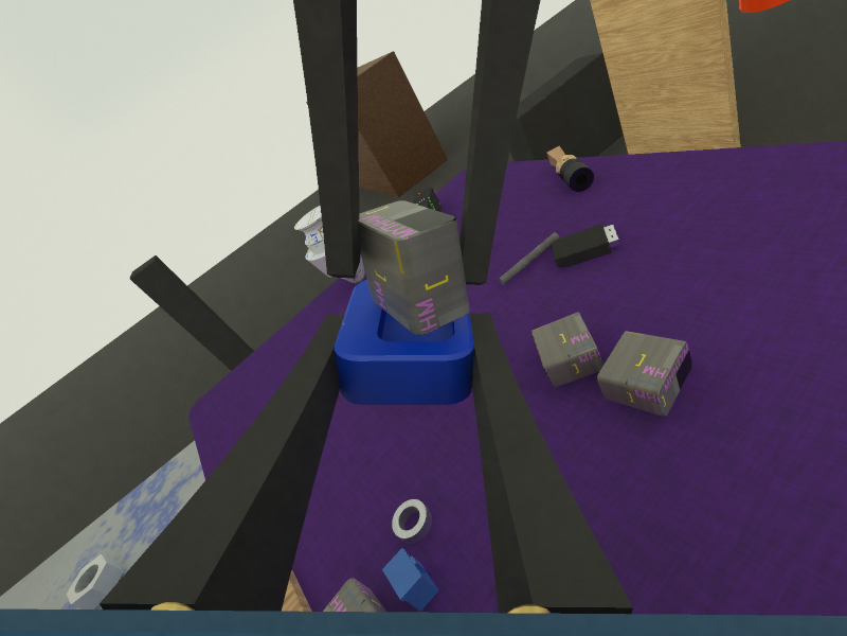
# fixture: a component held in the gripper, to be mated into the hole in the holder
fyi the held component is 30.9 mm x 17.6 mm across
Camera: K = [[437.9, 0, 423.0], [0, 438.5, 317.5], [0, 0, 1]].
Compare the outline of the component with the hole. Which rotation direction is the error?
Counterclockwise
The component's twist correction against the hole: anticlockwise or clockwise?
The twist correction is clockwise.
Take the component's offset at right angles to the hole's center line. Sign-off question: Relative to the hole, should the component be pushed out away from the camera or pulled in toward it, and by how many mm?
Out away from the camera, 4 mm
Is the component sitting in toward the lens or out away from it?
in
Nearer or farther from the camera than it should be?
nearer
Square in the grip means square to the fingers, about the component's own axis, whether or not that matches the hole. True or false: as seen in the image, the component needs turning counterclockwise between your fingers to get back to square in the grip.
False
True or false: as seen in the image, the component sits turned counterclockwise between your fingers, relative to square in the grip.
True
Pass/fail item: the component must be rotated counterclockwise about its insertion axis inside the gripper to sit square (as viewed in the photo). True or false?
False
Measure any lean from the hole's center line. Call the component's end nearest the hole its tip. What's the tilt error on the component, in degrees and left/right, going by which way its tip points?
9° right
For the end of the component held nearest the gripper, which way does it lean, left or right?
left
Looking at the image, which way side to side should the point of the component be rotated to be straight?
Left
